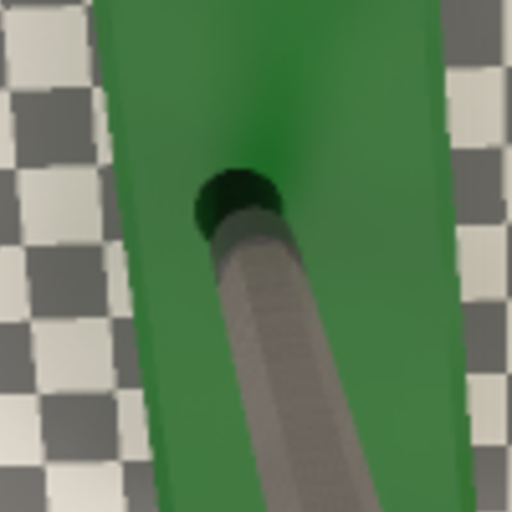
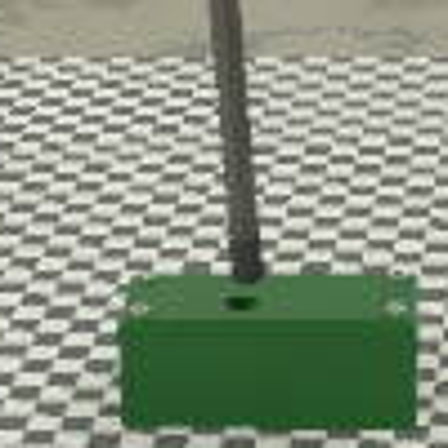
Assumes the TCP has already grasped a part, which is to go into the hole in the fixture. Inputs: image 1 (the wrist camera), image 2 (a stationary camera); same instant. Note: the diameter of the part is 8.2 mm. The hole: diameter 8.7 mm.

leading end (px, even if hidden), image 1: (252, 247)
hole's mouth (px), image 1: (239, 211)
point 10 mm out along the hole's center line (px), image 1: (238, 248)
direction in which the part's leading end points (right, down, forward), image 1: [-0.08, -0.41, 0.91]
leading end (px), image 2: (248, 279)
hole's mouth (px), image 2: (242, 303)
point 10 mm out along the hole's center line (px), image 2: (241, 266)
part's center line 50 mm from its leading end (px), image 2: (231, 84)
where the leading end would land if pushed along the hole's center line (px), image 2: (249, 301)
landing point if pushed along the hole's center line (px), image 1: (253, 226)
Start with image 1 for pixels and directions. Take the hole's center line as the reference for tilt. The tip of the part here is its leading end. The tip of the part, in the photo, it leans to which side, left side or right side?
left
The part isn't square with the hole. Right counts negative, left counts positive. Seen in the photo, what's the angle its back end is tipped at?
-5°
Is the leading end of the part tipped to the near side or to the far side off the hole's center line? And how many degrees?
far side, 5 deg
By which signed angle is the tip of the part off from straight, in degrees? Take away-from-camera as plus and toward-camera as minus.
+5°
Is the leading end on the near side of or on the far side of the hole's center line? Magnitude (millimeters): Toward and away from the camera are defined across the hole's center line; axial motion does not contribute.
far side, 1 mm
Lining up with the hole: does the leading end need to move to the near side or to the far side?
near side
